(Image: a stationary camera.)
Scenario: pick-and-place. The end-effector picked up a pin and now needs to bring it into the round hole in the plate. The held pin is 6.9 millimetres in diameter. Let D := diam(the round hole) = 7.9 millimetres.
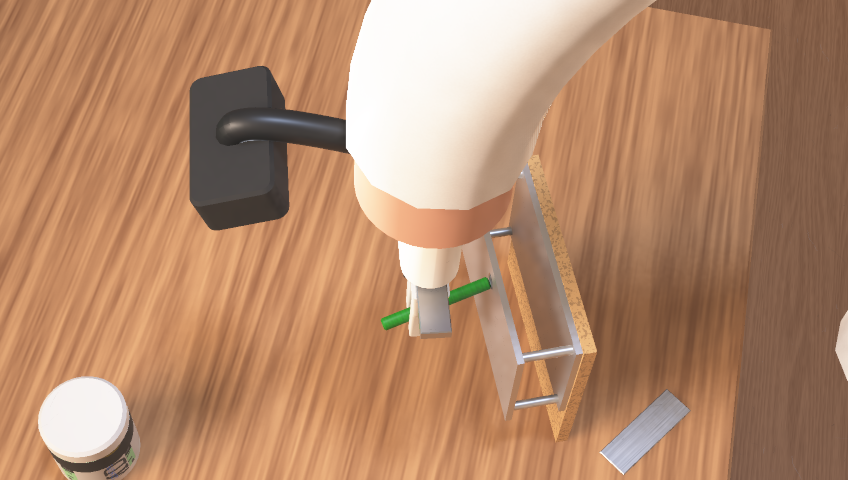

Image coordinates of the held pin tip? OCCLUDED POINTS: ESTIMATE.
[489, 282]
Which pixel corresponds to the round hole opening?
[490, 281]
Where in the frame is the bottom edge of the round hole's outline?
[491, 288]
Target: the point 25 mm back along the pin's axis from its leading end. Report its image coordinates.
[445, 300]
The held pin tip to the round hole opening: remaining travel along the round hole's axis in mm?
0.7 mm
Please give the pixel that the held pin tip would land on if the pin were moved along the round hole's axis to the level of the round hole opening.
[490, 282]
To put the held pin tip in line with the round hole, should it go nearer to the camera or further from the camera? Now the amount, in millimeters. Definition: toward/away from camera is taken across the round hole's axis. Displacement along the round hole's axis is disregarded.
Unclear from this view: somewhere between 11.0 mm nearer and 2.0 mm further. I'd look again from closer, or from another side.
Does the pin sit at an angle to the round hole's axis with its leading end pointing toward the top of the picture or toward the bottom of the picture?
up
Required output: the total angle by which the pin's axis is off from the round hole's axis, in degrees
13
